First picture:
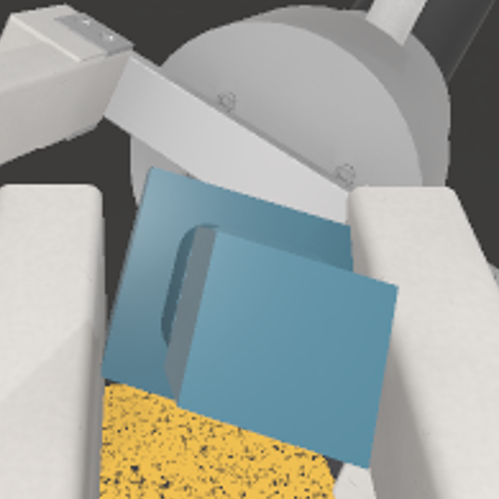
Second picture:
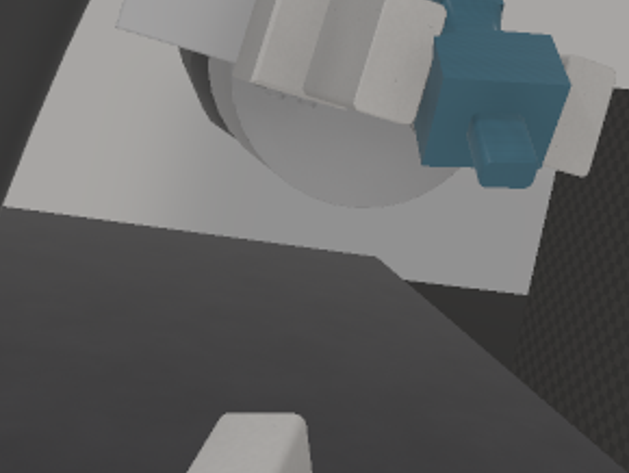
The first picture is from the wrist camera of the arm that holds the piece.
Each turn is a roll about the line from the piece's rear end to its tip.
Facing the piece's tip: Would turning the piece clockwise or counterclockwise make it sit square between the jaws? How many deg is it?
16° clockwise
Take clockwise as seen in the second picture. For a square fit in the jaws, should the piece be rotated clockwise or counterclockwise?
Clockwise
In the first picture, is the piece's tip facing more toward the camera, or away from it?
Away
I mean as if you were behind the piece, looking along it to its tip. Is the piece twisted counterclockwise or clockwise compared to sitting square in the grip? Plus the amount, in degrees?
16° clockwise
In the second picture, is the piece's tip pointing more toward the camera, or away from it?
Toward
